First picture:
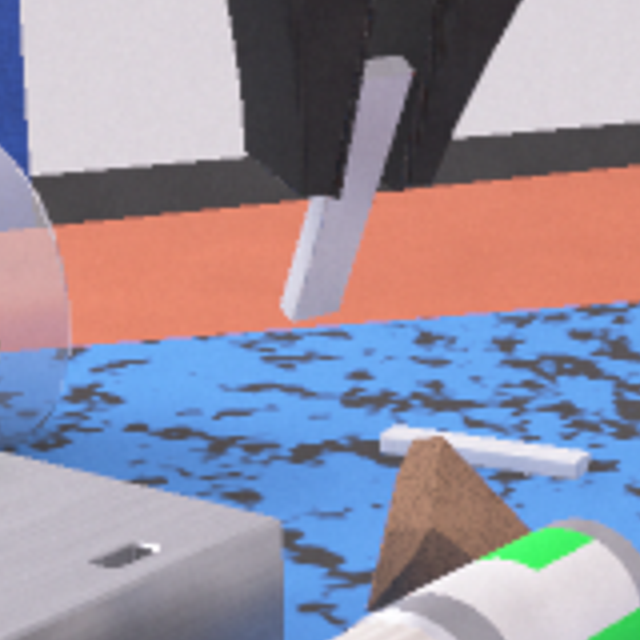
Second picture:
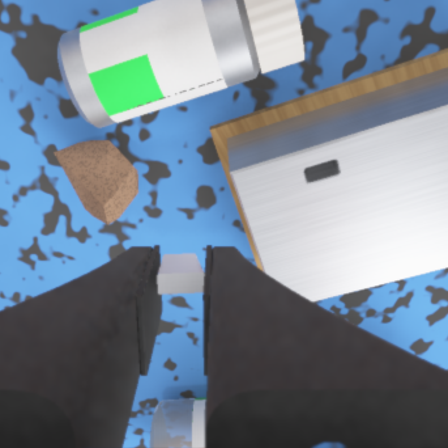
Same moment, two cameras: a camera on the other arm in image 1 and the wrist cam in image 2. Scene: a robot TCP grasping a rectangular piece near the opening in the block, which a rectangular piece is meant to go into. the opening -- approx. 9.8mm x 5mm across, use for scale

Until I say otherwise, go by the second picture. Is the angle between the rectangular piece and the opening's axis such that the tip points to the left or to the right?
Left
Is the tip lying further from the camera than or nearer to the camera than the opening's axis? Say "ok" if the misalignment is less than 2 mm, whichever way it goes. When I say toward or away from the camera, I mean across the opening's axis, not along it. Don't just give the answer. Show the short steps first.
The second picture: tip at [179, 261], opening at [322, 171]
The first picture: tip at [309, 308], opening at [124, 555]
Let g be the gap along the axis, d the offset away from the second picture's camera, and s the offset to the right in the second picture
s ≈ -42.4 mm
In the second picture it looks 6.4 mm out along the axis: 0.47 g + 0.85 d + 0.25 s = 6.4
In the first picture it looks 35.8 mm out along the axis: 0.94 g + 0.26 d - 0.22 s = 35.8
Solving: g = 26.7 mm, d = 5.2 mm
Answer: Further
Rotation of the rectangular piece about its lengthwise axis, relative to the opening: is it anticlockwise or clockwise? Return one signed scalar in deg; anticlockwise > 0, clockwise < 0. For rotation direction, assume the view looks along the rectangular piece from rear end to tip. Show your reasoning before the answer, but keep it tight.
Across its tip, its midline runs from [163, 261] to [196, 260]
Matched to the opening, that would run from [164, 266] to [195, 255]
So it's rolled about 18° clockwise
Answer: -18
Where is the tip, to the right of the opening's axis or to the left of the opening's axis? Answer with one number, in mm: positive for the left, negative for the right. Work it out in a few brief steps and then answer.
Tip at [179, 261], opening at [322, 171]
Gap along the axis ≈ 26.6 mm
Pushed straight in, it lands at [183, 210]
Its miss has a component of 142.7 px to the left
Scale that way ≈ 3.37 px/mm
Offset = 142.7 / 3.37 = 42.3 mm
Answer: +42.3
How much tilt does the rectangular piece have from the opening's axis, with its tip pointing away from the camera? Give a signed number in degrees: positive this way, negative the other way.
+29
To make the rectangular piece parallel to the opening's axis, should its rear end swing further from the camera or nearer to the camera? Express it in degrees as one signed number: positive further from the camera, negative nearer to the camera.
+29
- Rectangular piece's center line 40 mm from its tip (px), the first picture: [376, 85]
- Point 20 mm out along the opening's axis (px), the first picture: [117, 415]
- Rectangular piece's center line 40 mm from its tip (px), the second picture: [181, 281]
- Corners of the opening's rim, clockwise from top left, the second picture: [303, 169], [337, 159], [340, 174], [307, 184]
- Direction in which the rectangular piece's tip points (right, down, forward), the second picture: [-0.08, -0.12, 0.99]
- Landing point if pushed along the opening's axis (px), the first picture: [310, 479]
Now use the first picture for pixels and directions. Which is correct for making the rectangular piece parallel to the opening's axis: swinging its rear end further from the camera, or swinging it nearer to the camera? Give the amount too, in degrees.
Further, 27°
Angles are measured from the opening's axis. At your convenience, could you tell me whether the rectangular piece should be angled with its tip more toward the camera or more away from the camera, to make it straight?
Toward
